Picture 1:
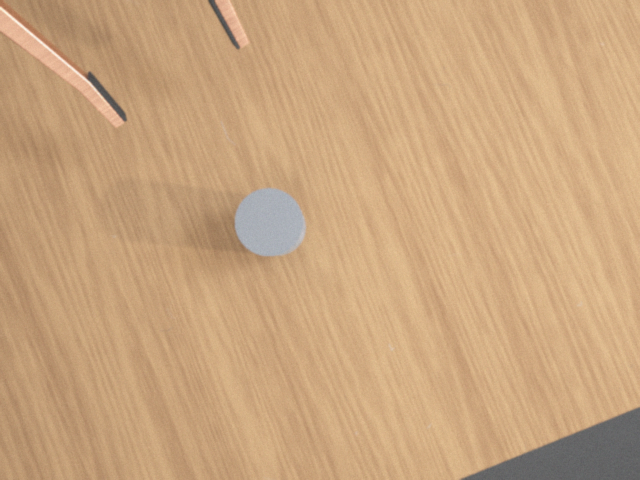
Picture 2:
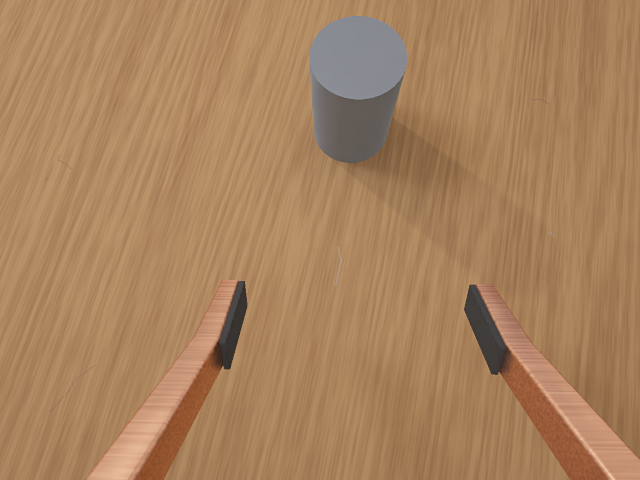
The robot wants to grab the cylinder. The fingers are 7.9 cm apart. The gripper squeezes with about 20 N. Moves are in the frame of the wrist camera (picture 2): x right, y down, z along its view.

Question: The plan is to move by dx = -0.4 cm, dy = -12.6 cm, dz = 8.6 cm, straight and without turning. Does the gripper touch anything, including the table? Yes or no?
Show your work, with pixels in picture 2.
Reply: Path of the gripper's tip: [355, 295] to [335, 53]
Height above the table: 6.1 cm to 1.0 cm
Nothing is in the way.
Answer: No
